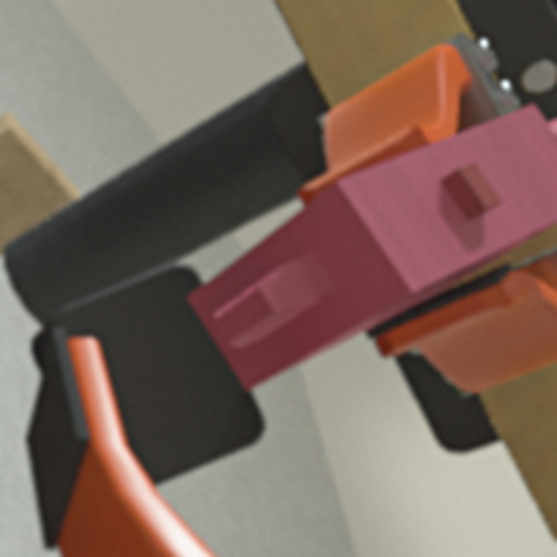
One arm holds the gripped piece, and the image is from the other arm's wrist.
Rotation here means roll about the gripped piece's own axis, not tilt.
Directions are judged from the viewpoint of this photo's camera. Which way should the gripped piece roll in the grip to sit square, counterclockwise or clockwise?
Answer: clockwise
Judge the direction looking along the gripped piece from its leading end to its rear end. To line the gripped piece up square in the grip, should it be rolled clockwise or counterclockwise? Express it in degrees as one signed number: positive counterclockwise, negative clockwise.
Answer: -7
